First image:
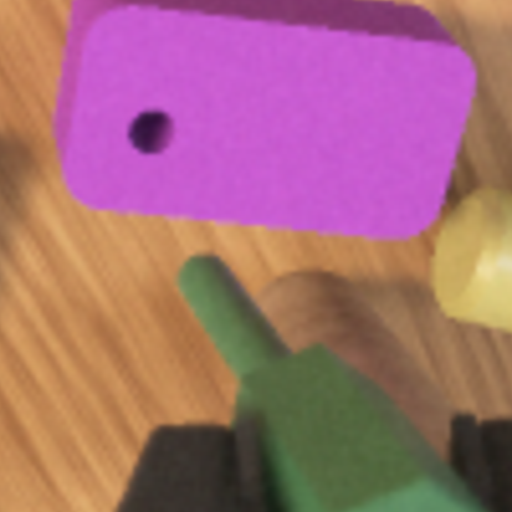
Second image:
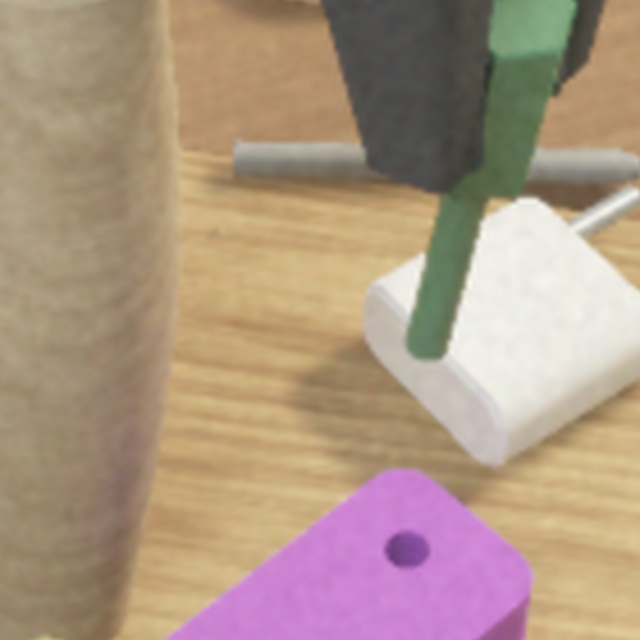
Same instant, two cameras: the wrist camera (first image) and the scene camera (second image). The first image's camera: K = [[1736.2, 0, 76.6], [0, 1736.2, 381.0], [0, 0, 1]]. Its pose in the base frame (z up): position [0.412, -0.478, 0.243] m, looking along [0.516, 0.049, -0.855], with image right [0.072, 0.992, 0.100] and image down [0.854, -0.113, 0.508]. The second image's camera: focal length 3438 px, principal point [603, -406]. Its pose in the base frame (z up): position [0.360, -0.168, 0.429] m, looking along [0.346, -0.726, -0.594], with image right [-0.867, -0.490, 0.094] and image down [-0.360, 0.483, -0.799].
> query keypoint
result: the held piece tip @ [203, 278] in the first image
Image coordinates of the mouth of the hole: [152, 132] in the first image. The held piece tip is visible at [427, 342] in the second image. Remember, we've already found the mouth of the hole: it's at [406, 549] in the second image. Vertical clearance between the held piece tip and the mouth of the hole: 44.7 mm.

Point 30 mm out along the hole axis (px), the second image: [419, 413]
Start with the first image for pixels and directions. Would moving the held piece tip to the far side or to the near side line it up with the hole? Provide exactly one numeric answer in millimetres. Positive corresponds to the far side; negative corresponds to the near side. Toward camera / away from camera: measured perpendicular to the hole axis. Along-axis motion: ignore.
0.1
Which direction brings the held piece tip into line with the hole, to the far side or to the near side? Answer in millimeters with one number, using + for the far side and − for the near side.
0.1
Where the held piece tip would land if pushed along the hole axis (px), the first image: [151, 132]
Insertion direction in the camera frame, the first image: [-0.10, -0.51, 0.86]
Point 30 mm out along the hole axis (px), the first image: [185, 225]
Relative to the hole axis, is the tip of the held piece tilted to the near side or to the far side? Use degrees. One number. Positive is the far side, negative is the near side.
7
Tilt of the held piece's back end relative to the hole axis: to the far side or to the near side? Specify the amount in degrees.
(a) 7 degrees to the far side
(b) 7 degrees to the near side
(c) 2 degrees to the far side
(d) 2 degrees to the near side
b
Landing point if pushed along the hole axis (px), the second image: [407, 549]
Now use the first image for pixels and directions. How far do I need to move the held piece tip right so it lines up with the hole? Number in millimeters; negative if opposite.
0.1
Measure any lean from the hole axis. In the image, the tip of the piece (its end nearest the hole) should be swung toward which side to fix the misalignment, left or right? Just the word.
right
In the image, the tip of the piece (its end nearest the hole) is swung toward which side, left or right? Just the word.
left
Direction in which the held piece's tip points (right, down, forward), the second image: [-0.18, 0.71, 0.69]
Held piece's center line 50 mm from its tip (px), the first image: [324, 452]
